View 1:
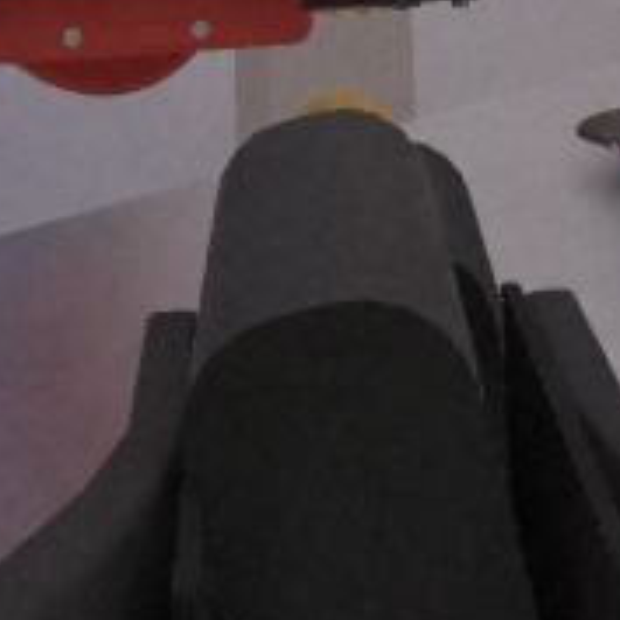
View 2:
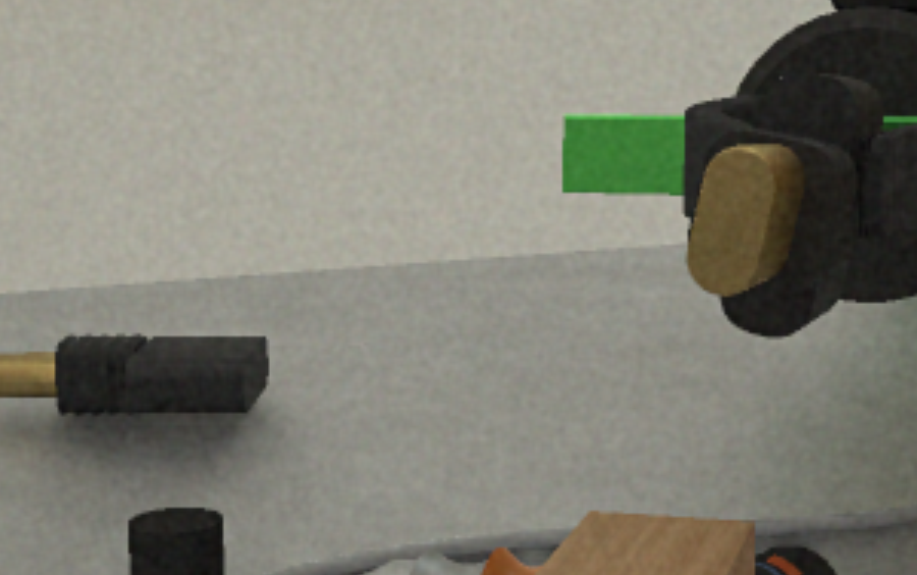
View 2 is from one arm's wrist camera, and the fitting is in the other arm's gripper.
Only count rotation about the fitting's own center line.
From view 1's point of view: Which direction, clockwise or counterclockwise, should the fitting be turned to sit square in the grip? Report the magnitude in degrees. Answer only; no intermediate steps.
Clockwise, 12 deg

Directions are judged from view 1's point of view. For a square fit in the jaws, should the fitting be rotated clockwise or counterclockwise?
Clockwise

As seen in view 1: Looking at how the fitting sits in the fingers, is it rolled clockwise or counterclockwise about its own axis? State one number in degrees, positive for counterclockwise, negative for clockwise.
12
